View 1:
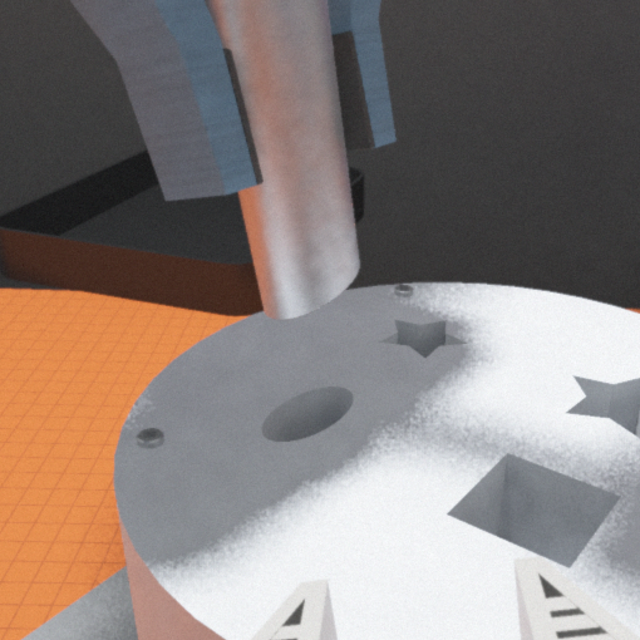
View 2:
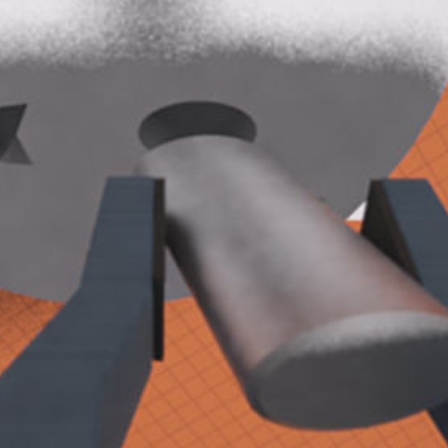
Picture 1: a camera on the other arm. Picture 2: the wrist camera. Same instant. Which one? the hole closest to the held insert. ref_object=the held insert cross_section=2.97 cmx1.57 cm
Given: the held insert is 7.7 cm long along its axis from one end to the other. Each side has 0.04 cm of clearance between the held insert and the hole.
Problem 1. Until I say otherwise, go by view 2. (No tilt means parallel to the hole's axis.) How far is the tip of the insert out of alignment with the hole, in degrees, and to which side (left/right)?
12.3 degrees, left

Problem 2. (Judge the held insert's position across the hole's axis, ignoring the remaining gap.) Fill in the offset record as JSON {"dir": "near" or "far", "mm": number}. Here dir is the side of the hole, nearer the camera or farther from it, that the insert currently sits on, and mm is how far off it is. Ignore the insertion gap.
{"dir": "near", "mm": 1.8}

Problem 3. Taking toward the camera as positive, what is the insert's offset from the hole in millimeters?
1.8 mm
